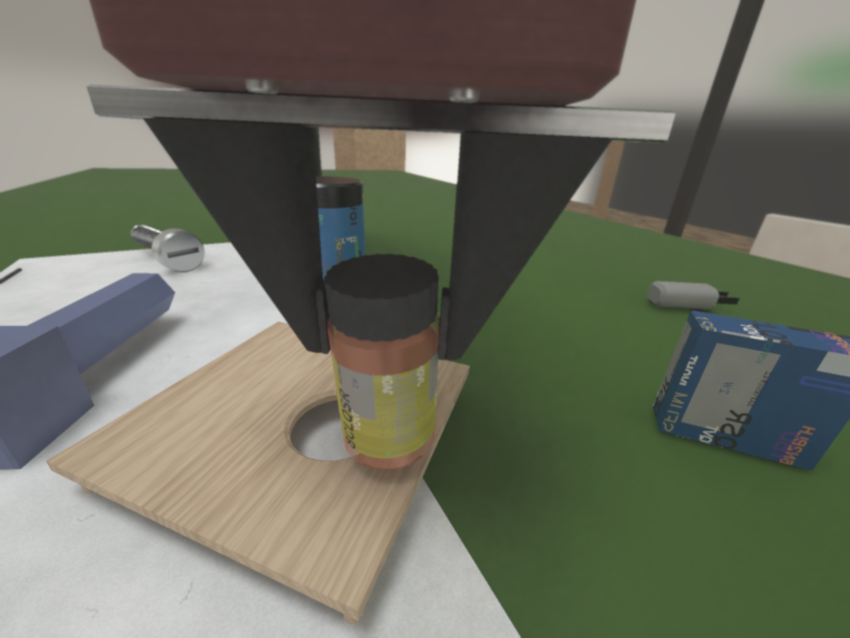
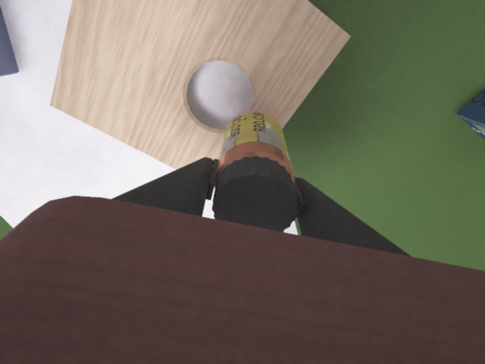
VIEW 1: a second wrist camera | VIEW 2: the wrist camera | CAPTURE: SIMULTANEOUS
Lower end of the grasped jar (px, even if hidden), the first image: (389, 434)
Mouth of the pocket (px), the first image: (337, 420)
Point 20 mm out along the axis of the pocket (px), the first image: (334, 379)
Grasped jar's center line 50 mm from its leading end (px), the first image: (384, 312)
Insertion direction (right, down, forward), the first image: [-0.04, 0.90, 0.44]
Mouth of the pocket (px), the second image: (219, 98)
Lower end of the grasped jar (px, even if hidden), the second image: (253, 135)
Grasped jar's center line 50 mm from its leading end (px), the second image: (254, 189)
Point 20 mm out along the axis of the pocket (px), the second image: (216, 108)
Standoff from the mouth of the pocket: 7.9 mm
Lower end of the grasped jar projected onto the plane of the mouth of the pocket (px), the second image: (252, 131)
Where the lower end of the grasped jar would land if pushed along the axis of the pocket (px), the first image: (389, 450)
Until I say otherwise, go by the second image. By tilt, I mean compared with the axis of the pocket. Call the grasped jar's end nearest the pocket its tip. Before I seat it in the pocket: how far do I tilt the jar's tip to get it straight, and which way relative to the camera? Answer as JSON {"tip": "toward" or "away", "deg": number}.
{"tip": "away", "deg": 3.6}
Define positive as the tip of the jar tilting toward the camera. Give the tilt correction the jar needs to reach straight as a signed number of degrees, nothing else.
-3.6
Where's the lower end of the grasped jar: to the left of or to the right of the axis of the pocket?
Right
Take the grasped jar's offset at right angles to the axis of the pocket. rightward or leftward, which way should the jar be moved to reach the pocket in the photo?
leftward
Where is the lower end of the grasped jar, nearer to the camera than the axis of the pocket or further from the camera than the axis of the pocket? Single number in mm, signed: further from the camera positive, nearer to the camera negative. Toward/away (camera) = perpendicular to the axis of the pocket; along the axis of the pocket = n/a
18.0
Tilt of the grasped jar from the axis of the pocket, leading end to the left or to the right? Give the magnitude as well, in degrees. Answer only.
Right, 1.9°
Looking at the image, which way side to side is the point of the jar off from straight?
Right
